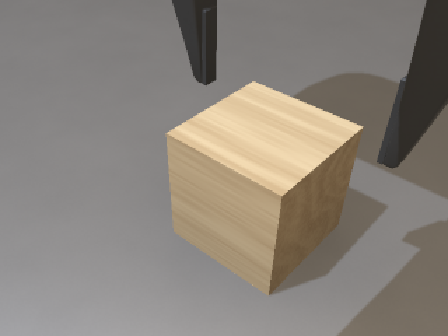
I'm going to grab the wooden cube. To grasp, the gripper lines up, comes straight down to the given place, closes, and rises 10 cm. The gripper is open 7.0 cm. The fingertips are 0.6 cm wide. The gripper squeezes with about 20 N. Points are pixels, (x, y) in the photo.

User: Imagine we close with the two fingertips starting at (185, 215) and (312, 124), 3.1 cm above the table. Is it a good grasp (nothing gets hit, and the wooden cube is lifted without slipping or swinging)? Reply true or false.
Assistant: true
